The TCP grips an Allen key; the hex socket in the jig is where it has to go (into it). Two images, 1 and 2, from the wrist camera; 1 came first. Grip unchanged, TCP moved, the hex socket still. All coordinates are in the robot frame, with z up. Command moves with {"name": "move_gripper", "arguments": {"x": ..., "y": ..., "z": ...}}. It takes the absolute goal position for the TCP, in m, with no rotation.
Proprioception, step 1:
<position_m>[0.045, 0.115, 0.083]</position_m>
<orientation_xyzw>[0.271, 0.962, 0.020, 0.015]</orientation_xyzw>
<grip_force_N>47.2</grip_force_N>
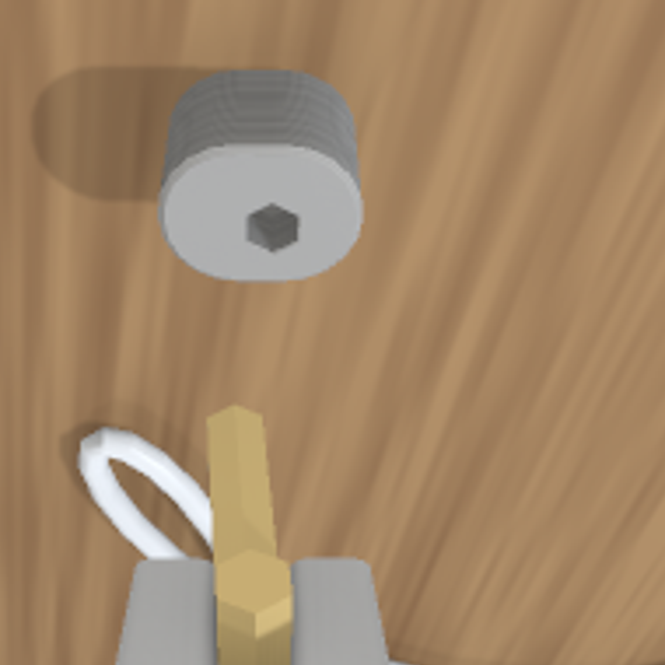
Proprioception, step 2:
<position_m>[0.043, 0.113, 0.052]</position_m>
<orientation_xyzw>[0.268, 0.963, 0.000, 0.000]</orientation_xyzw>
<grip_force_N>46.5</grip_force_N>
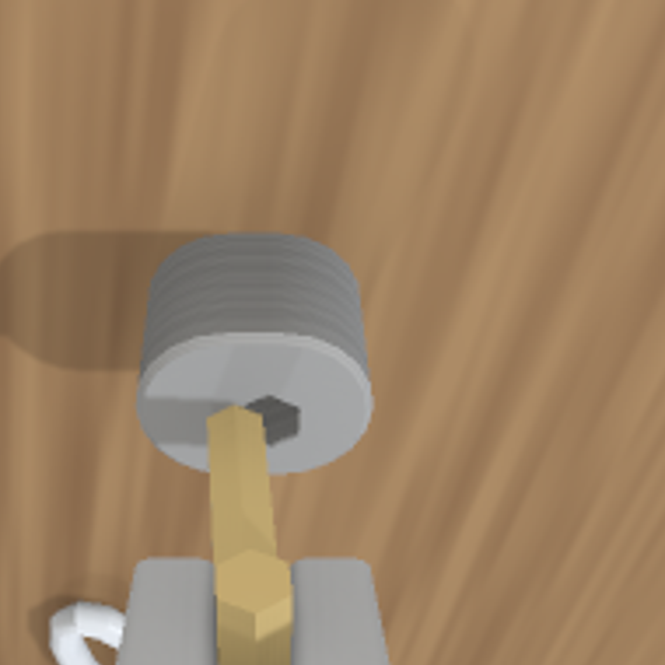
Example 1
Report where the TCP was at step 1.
[0.045, 0.115, 0.083]
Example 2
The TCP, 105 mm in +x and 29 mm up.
{"name": "move_gripper", "arguments": {"x": 0.148, "y": 0.113, "z": 0.081}}
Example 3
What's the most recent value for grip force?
46.5 N
